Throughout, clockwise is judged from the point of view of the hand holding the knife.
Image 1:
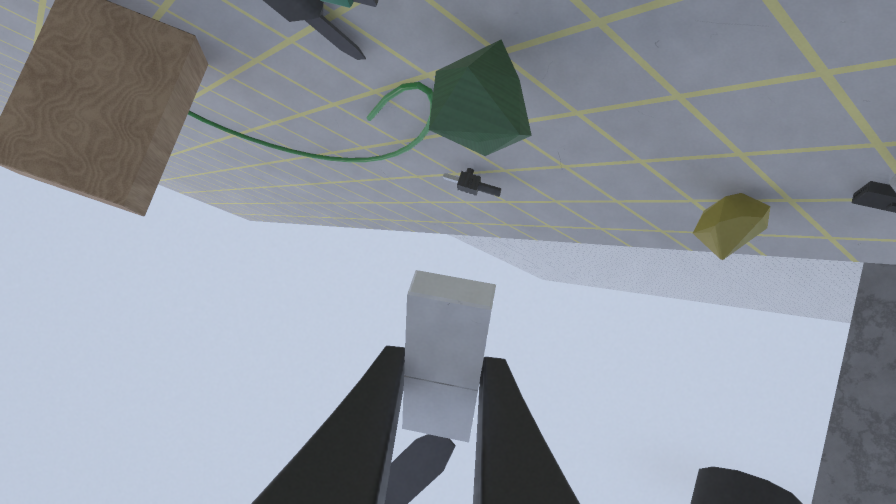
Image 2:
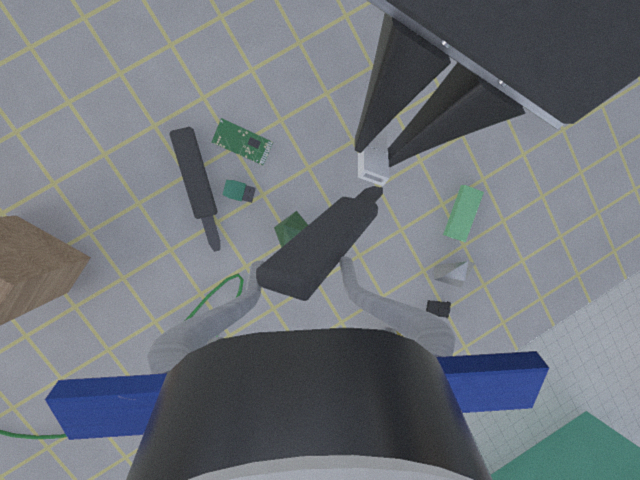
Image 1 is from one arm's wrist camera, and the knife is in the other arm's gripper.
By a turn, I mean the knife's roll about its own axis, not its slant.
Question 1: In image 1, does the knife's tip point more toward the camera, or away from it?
toward

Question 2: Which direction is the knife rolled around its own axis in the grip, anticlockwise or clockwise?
clockwise

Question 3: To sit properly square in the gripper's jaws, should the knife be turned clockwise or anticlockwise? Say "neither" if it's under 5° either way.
neither
